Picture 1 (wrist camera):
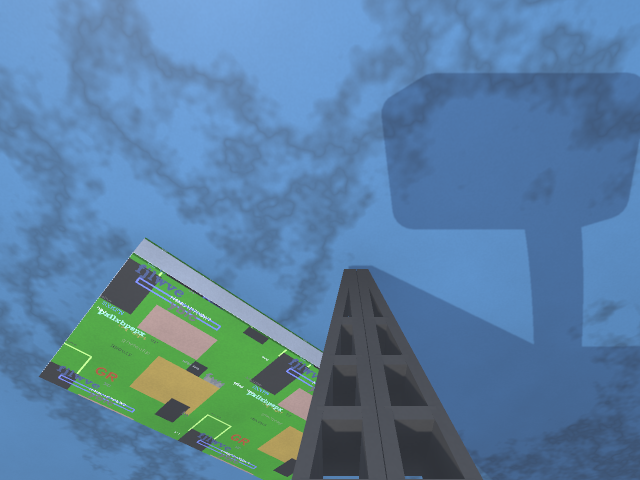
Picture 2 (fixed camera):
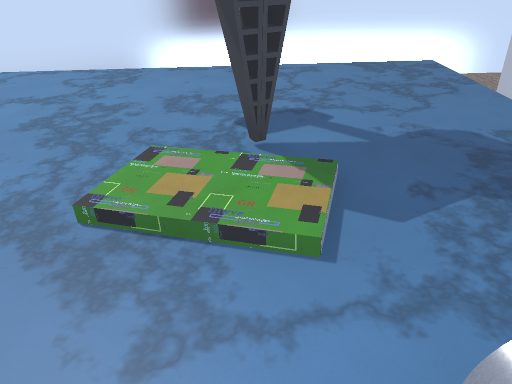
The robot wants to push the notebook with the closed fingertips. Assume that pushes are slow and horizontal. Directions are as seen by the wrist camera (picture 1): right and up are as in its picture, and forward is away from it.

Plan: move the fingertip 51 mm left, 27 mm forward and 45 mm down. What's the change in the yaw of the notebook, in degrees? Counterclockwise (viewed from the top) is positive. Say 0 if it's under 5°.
0

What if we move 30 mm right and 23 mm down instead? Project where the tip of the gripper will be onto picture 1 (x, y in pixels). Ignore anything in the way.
(438, 344)
